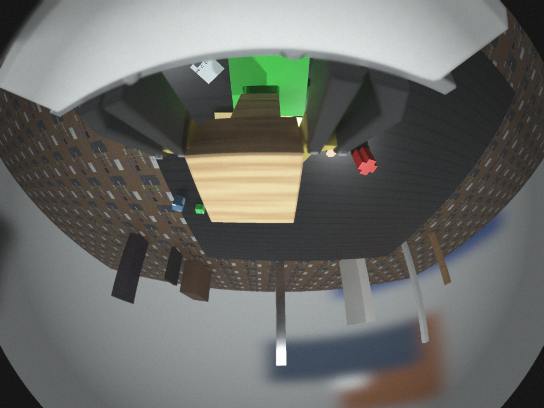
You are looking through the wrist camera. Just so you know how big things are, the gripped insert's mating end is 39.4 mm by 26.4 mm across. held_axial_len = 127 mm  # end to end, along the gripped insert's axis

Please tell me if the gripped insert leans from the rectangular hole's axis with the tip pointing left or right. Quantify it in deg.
0 deg

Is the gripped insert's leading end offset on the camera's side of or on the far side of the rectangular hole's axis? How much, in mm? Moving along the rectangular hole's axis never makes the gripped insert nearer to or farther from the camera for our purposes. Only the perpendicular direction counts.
far side, 0.2 mm

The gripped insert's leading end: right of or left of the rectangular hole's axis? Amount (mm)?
left, 0.1 mm
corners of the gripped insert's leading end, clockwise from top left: [240, 94], [278, 93], [278, 115], [242, 116]
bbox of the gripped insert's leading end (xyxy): [240, 93, 278, 116]
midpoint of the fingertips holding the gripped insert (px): [254, 153]
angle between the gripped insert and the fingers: 52 deg

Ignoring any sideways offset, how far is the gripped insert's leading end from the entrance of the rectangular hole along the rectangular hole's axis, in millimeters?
Can't tell exactly from this far: probably 23 to 47 mm. A closer look would help.
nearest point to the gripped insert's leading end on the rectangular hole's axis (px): [260, 104]
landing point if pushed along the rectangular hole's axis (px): [261, 96]
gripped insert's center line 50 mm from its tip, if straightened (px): [256, 126]
